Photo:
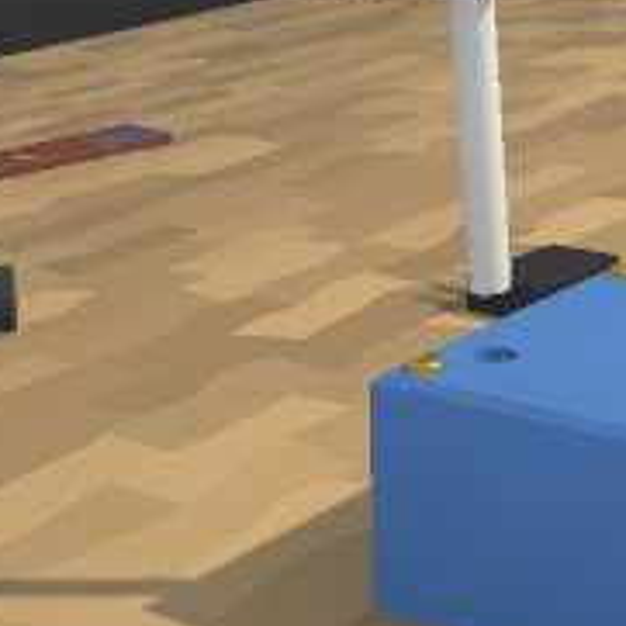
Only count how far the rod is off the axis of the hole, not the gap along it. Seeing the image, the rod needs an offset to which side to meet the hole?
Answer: The right

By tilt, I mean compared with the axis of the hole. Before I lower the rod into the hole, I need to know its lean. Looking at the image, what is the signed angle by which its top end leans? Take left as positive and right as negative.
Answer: 4.7°
